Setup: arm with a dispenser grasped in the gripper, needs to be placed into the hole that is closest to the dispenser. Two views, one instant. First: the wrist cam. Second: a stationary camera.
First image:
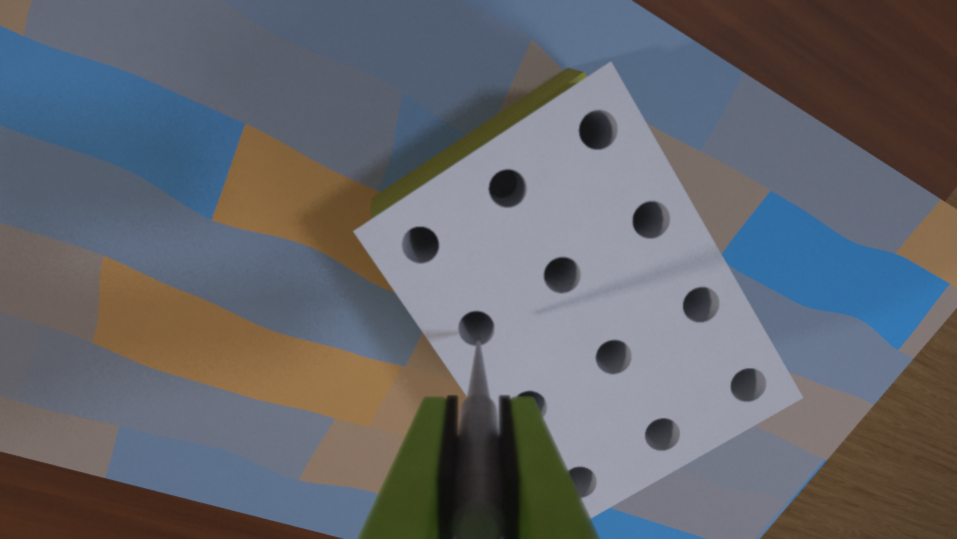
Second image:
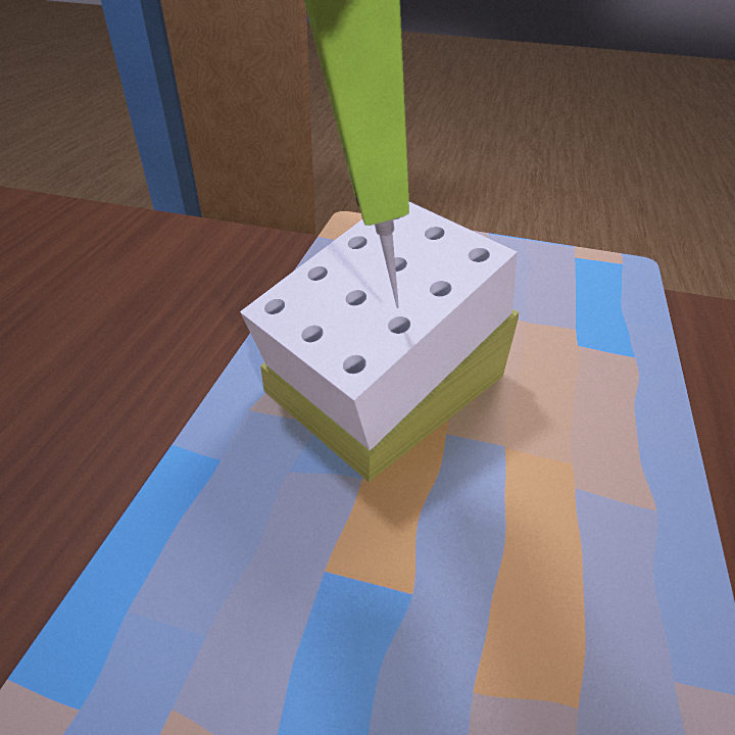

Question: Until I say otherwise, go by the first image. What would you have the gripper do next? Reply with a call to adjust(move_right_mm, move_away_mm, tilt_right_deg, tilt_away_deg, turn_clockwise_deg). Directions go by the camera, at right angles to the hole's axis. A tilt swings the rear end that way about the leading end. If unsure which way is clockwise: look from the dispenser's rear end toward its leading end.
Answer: adjust(-0.6, -0.7, 0, 0, 0)
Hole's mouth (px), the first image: (476,328)
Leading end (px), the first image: (478,342)
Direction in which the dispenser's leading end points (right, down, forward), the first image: [0.00, -0.19, 0.98]
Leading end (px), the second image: (397,307)
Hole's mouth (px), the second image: (399,324)
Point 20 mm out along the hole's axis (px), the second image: (394,295)
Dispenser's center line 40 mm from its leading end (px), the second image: (386,240)
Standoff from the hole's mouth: 11 mm
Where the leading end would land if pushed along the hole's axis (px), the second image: (400,323)
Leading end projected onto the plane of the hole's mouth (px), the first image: (478,330)

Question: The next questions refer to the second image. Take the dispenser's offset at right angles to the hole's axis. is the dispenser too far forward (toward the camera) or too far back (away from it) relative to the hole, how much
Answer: too far back, 1 mm

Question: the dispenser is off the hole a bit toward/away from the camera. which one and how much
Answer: away, 1 mm
